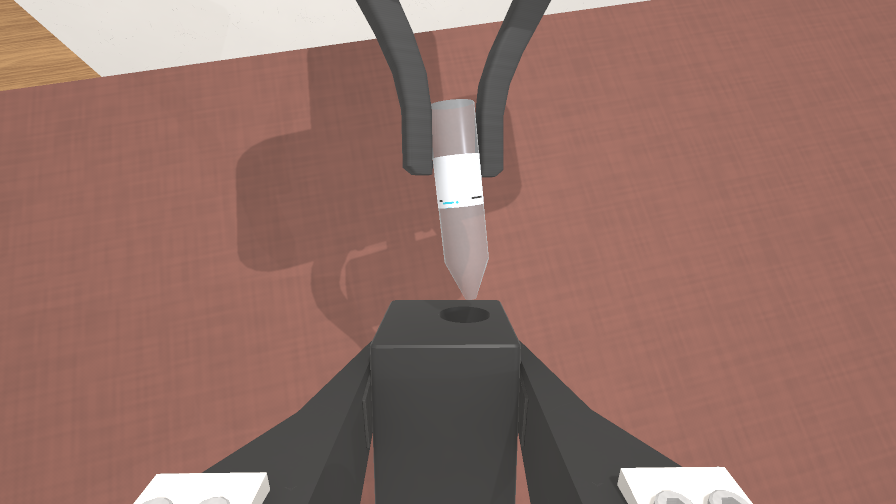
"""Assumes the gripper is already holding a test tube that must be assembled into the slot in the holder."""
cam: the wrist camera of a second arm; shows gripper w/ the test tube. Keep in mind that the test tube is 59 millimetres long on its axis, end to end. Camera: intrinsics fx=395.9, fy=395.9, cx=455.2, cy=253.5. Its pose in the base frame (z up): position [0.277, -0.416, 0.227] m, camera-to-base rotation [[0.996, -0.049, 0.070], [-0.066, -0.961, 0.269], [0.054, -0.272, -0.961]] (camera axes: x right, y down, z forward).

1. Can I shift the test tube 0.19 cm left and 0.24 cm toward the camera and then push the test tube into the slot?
No. That move goes the wrong way. Swing the test tube's rear end 6.4° right, pivoting on its tip. Shift the test tube 0.19 cm left and 0.24 cm away from the camera. Then push it straight in.
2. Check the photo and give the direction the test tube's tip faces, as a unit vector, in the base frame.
[0.07, -0.90, -0.43]
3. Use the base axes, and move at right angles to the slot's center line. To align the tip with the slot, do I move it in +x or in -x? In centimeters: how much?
0.16 cm -x
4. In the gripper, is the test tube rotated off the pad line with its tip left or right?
right
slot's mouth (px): [464, 314]
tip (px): [470, 298]
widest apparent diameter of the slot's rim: 52 px
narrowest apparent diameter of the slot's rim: 16 px
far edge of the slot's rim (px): [464, 306]
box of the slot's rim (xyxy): [438, 306, 490, 322]
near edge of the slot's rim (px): [464, 322]
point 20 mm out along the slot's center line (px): [465, 254]
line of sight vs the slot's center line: 71.8°
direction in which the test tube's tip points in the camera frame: [0.11, 0.98, 0.18]
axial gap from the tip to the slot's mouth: 0.61 cm
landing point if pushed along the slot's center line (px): [470, 316]
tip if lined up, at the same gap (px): [464, 296]
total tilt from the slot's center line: 6.4°
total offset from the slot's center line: 0.31 cm
